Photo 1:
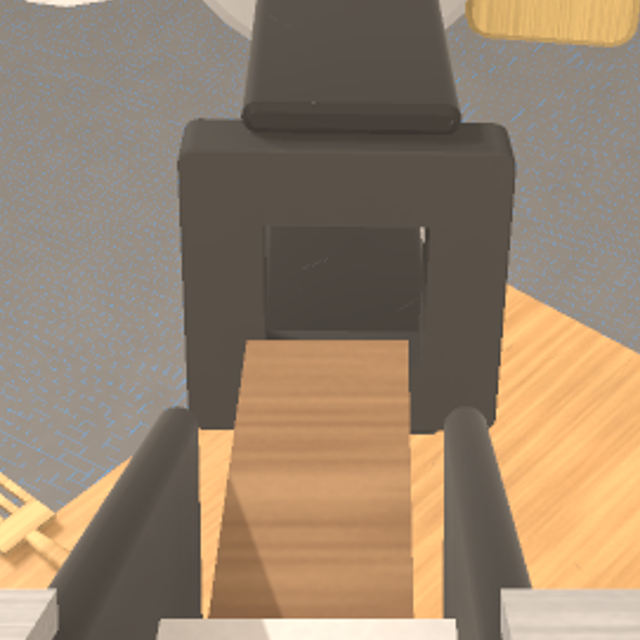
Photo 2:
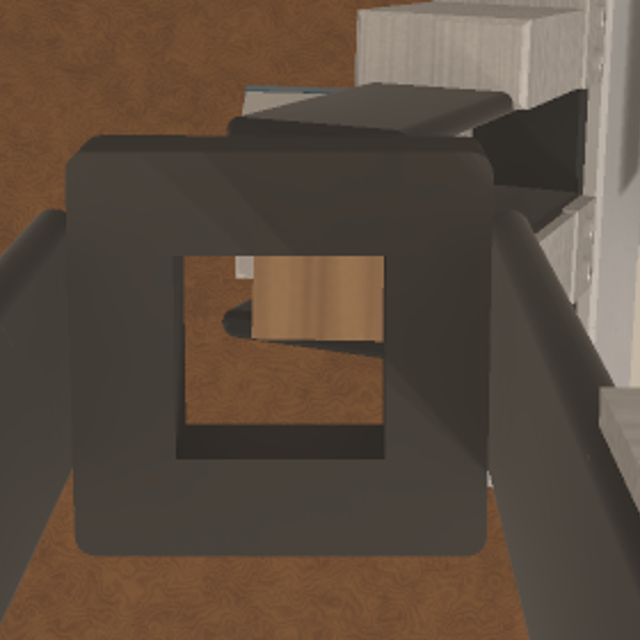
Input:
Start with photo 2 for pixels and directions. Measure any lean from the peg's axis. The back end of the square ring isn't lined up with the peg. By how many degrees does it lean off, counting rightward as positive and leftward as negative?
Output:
-3°

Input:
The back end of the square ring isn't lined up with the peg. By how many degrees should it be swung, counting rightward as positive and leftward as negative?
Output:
+3°

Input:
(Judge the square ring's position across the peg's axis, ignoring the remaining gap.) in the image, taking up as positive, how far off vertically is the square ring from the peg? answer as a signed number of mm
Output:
+1.0 mm

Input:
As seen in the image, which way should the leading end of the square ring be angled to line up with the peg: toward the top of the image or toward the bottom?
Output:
bottom

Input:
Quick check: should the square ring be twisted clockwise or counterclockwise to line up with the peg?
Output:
clockwise

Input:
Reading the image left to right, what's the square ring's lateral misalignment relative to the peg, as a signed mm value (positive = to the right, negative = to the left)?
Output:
-4.3 mm

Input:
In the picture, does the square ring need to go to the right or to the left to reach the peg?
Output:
It needs to go to the right.

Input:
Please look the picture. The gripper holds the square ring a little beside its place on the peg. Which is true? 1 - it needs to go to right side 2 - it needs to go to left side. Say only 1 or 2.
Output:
1
